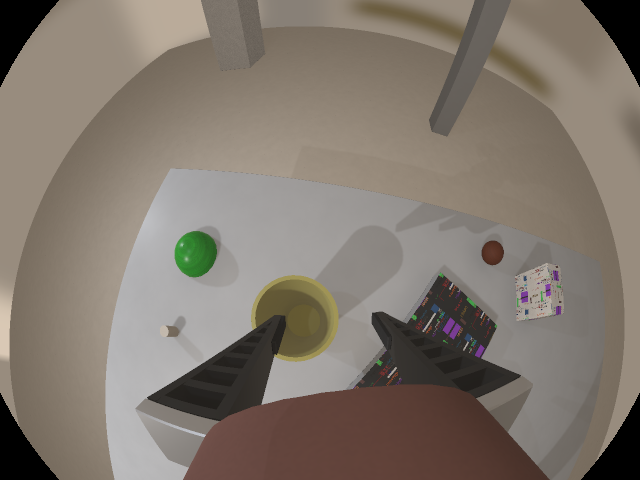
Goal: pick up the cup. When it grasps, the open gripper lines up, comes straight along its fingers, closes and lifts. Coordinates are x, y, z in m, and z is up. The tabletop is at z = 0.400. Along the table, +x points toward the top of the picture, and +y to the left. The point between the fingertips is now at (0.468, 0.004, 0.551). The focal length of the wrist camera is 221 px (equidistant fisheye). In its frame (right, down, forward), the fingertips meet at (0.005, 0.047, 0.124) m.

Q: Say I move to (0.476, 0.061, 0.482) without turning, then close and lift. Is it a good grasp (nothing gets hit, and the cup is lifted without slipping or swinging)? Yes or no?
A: Yes

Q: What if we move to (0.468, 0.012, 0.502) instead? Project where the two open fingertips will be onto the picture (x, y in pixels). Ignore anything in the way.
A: (285, 321) and (348, 320)

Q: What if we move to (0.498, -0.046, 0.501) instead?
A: (355, 286) and (411, 282)

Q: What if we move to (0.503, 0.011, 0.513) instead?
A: (286, 277) and (350, 275)

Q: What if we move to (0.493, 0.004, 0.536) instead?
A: (290, 285) and (364, 283)

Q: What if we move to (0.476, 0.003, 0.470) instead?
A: (300, 314) and (353, 312)

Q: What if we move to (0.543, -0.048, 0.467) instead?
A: (350, 249) and (396, 247)

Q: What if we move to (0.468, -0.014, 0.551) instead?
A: (316, 321) and (399, 315)
